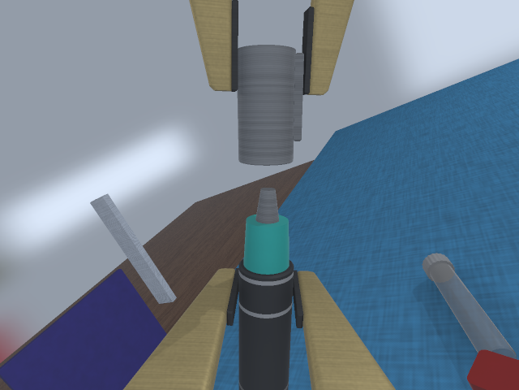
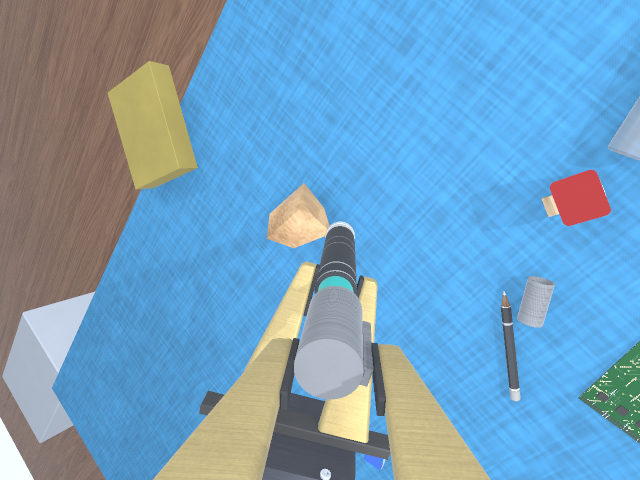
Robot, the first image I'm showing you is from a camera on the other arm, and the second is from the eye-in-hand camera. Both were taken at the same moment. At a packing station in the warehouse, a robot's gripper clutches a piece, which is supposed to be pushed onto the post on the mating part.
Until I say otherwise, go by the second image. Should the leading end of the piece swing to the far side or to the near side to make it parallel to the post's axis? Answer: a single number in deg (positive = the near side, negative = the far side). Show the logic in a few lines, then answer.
If it were straight, the piece would be seen about 26° from end-on
It's seen about 27° from end-on
Its rear end leans 27 - 26 = 1° to the far side, so its leading end points to the near side
=> -1

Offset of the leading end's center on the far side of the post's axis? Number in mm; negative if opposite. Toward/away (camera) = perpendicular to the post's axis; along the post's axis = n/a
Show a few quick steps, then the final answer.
The second image: leading end at (335, 309), post at (333, 320)
The first image: leading end at (265, 161), post at (268, 189)
Let g be the gap along the axis, d the offset away from the second image's camera, and s the offset to the right in the second image
s ≈ 0.5 mm
In the second image it looks -3.5 mm out along the axis: 0.46 g + 0.89 d = -3.5
In the first image it looks 9.0 mm out along the axis: 0.97 g - 0.22 d + 0.04 s = 9.0
Solving: g = 7.5 mm, d = -7.8 mm
=> -7.8
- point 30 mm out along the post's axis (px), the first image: (270, 84)
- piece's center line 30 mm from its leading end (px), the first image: (266, 60)
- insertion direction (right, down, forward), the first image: [-0.02, 0.97, 0.24]
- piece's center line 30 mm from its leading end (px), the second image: (329, 363)
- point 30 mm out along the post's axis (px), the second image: (329, 371)
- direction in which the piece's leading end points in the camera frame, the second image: [0.08, -0.28, 0.96]
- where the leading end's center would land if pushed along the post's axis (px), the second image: (336, 300)
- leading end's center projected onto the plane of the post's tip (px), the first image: (265, 183)

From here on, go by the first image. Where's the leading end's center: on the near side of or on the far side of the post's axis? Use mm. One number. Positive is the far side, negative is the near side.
7.8

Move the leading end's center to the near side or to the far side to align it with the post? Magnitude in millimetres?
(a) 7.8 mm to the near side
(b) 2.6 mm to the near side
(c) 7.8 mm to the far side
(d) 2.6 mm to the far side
a

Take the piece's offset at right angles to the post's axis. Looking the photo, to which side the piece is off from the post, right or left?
Left
